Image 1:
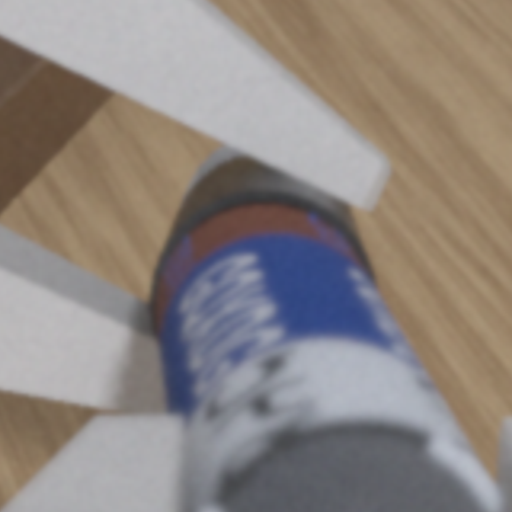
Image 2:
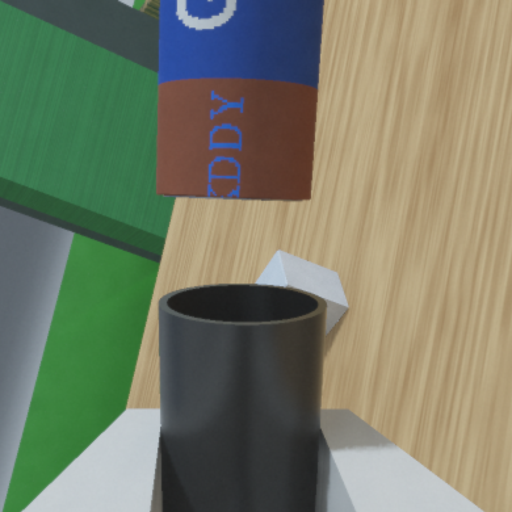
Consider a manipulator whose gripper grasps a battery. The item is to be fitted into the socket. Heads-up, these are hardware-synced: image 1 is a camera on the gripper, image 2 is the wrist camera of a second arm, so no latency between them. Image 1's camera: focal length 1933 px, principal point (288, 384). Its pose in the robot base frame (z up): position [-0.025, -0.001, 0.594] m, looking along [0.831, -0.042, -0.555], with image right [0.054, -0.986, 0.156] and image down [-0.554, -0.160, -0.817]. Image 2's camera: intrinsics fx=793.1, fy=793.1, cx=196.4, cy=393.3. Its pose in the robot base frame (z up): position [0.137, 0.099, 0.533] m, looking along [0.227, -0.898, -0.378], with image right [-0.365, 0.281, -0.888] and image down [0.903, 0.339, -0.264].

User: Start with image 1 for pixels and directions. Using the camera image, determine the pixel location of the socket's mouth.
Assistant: (263, 303)
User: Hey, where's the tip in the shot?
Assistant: (262, 309)
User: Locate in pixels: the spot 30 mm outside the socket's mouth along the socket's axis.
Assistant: (262, 357)
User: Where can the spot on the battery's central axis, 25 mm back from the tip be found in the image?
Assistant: (287, 380)
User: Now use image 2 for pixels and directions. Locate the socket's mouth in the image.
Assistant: (242, 302)
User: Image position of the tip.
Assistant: (233, 199)
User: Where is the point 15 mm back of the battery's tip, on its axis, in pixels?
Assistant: (238, 81)
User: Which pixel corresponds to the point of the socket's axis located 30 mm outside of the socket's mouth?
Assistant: (246, 76)
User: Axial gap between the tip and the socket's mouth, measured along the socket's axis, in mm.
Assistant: 14.5 mm
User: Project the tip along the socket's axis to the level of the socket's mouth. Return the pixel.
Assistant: (231, 303)
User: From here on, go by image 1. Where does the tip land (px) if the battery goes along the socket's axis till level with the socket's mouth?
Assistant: (263, 287)
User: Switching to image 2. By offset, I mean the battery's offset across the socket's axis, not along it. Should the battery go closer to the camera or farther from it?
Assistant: Farther
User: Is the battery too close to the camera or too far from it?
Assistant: Too close
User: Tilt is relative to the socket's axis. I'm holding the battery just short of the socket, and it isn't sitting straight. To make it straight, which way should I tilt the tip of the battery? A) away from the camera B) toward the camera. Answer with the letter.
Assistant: A
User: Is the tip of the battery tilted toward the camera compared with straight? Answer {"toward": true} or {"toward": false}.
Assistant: {"toward": true}
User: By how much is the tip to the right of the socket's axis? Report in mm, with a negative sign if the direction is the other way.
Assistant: -1.5
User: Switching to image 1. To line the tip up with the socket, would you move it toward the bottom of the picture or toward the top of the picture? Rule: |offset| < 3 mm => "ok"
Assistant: ok
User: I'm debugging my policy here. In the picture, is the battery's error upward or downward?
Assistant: Upward
